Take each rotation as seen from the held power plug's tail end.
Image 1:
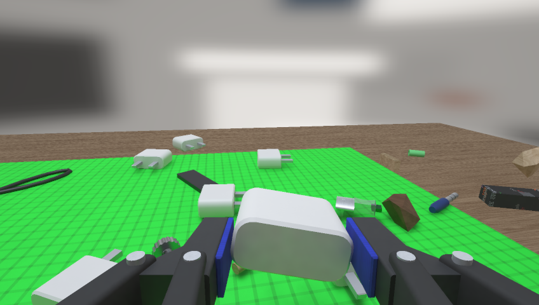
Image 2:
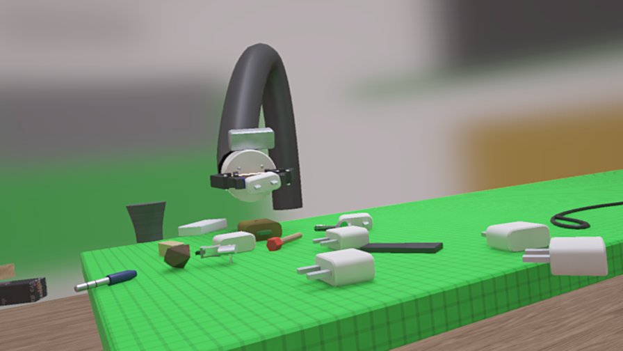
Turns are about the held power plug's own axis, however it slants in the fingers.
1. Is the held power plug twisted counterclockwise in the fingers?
No

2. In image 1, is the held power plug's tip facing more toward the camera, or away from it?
Away

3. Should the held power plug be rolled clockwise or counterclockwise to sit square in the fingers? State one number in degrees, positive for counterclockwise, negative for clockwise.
10
